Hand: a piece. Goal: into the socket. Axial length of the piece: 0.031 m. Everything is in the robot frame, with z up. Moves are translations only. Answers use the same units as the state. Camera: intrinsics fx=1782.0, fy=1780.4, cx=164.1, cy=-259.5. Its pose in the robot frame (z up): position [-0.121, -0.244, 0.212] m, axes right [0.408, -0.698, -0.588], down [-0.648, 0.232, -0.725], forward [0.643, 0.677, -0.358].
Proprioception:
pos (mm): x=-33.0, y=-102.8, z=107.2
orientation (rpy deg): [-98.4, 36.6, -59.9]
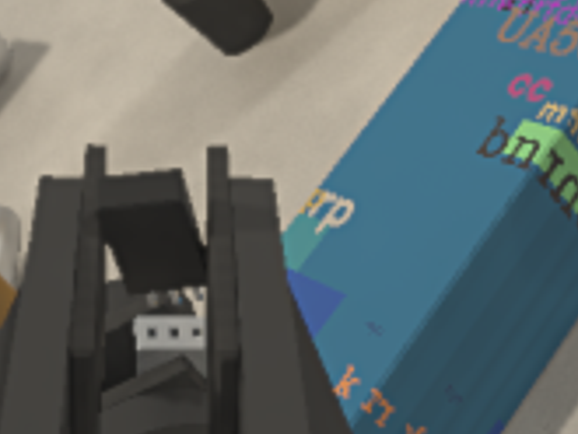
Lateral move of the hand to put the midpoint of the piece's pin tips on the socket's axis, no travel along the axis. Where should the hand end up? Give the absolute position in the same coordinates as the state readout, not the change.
x=-31.6, y=-102.3, z=107.6
